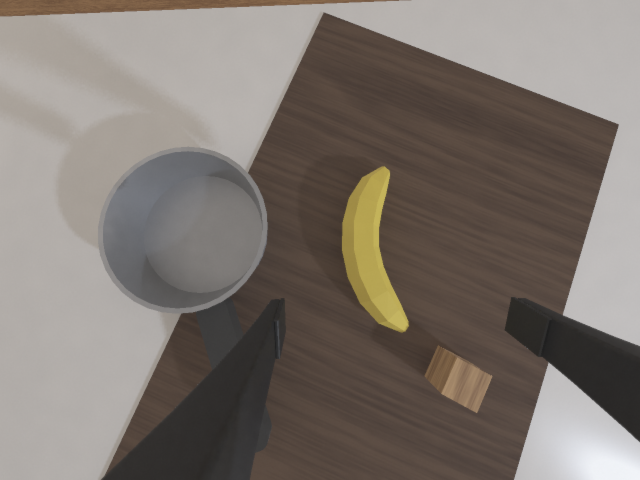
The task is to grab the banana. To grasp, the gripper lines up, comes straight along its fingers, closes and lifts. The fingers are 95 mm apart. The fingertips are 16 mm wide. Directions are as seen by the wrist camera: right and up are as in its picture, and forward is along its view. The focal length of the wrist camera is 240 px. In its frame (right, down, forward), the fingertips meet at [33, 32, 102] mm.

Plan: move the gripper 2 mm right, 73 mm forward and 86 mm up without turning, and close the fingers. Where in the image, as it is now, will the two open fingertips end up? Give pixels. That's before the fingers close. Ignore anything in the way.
[302, 166] and [431, 166]

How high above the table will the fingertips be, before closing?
35 mm

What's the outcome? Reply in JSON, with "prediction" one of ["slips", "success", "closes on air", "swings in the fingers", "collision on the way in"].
{"prediction": "closes on air"}

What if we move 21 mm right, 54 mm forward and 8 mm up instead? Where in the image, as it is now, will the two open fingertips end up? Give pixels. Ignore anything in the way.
[329, 276] and [475, 276]

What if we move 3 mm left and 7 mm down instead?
[277, 331] and [499, 330]

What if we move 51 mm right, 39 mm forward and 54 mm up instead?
[381, 202] and [541, 201]

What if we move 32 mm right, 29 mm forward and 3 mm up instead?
[351, 292] and [524, 291]
